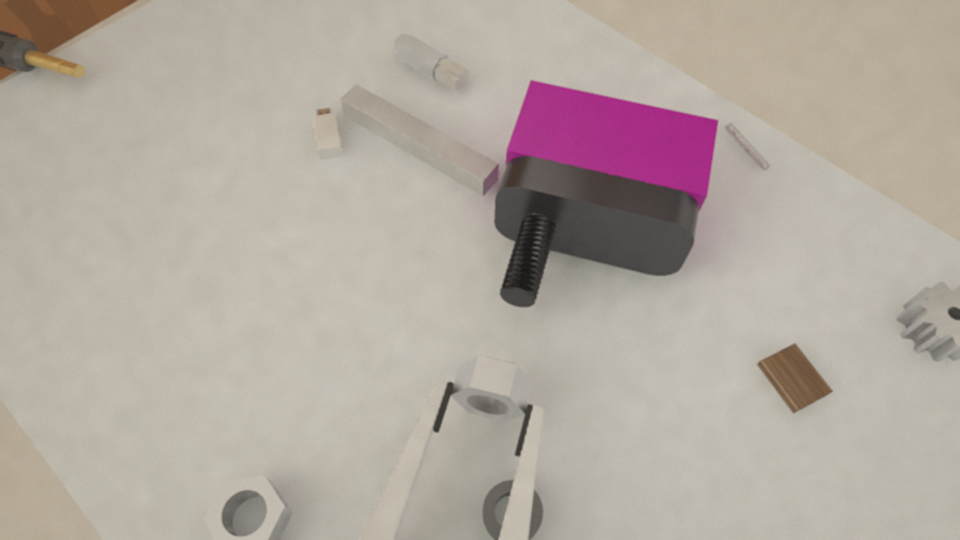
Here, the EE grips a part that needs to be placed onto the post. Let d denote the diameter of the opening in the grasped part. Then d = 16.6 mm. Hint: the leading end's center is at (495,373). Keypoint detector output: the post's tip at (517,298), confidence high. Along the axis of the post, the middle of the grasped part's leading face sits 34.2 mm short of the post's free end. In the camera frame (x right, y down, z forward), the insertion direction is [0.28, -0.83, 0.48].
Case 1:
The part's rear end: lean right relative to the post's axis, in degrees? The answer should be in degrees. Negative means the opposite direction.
1

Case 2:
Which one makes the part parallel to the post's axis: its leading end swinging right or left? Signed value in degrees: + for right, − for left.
1

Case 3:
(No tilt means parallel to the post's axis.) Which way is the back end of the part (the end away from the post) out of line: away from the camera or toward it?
Toward it

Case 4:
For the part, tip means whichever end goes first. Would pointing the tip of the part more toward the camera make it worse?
No

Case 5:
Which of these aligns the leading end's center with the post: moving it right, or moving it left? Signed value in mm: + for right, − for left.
-0.3

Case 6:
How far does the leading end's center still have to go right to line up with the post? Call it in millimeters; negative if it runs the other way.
-0.3
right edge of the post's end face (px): (533,303)
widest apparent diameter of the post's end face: 35 px
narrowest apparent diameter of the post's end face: 16 px
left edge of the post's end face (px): (500,293)
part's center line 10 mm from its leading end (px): (489,396)
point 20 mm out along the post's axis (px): (504,341)
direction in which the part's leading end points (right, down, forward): [0.25, -0.81, 0.53]
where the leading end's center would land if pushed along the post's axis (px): (517,298)
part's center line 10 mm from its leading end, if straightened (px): (489,396)
